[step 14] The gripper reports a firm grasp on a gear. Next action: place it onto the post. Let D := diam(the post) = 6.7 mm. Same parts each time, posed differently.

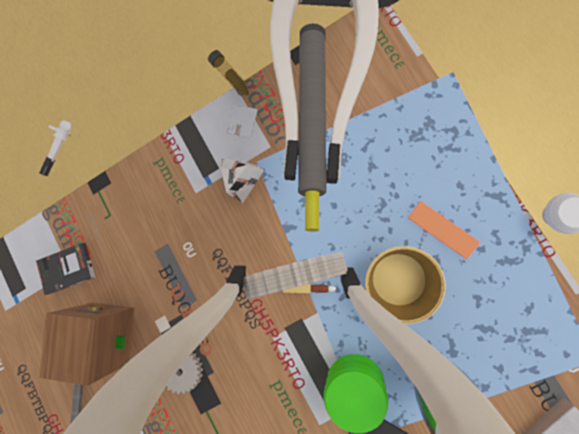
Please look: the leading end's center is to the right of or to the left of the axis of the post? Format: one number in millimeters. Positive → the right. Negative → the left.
-9
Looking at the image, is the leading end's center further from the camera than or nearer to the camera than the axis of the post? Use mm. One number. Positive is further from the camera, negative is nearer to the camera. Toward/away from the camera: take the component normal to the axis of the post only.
-7
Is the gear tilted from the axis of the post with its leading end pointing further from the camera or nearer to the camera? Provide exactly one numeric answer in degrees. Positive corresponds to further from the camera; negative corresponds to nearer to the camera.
-6
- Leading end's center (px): (292, 265)
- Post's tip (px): (312, 230)
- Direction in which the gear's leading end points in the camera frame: [-0.25, -0.95, 0.16]

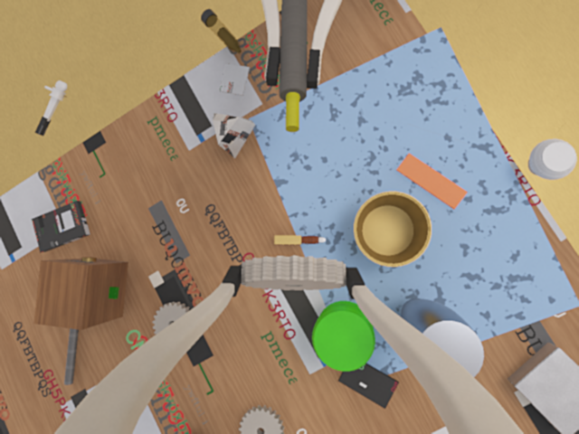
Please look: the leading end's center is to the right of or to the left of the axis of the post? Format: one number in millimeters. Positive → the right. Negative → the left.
2
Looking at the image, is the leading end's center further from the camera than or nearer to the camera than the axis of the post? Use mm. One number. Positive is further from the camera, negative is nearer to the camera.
0
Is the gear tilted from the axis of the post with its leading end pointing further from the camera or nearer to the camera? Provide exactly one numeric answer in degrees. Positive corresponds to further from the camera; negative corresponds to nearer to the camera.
0
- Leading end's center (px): (293, 264)
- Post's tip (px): (292, 129)
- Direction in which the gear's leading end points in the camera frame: [0.02, -0.96, 0.28]

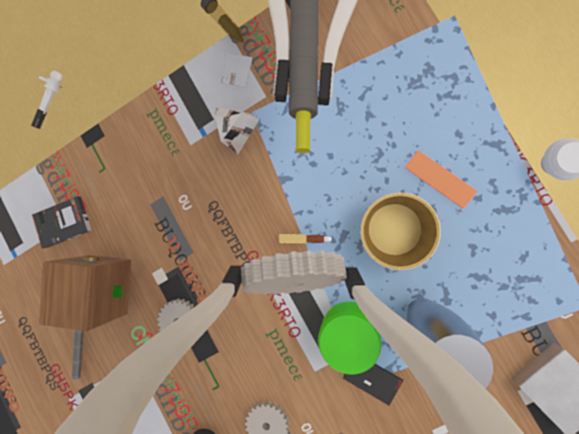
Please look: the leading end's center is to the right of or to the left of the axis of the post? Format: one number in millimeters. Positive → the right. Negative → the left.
-4
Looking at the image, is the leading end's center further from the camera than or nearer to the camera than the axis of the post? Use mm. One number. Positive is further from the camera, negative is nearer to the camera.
3
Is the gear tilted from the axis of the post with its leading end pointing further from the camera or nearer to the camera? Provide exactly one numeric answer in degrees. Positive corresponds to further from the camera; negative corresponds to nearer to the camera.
8
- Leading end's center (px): (292, 264)
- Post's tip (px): (302, 150)
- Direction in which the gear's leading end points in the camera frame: [-0.10, -0.94, 0.34]

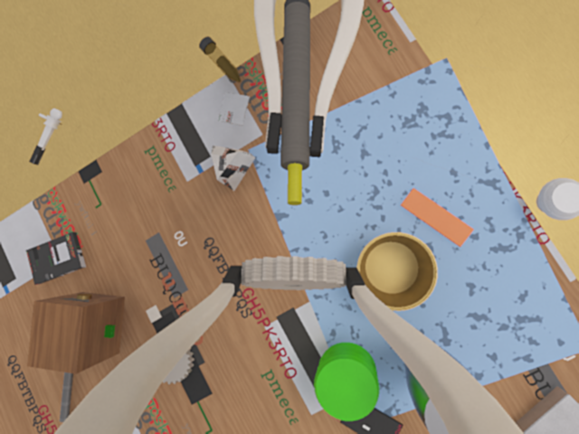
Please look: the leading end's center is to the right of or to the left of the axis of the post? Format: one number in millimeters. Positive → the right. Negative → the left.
0
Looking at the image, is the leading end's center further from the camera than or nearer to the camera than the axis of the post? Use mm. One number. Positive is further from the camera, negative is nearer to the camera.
0
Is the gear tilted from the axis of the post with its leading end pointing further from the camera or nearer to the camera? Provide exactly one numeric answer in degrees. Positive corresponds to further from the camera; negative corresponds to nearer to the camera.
0
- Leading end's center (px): (293, 264)
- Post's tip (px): (294, 203)
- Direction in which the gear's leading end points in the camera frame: [0.01, -0.96, 0.27]

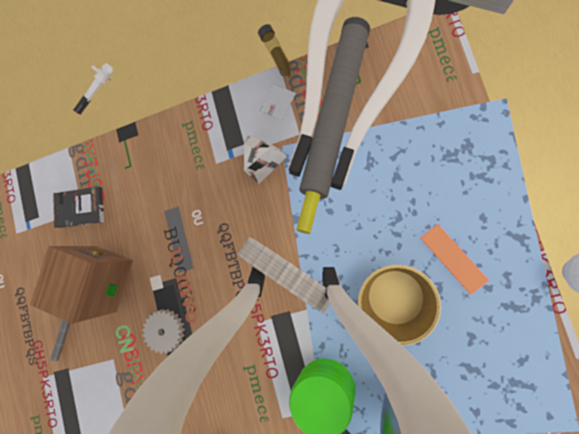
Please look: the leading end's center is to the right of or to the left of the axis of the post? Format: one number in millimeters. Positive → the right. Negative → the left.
-1
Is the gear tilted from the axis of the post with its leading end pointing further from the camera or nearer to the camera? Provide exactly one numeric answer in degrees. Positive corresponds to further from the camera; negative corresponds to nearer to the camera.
-4
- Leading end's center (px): (291, 266)
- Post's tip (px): (303, 231)
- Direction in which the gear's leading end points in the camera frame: [0.56, -0.82, 0.14]
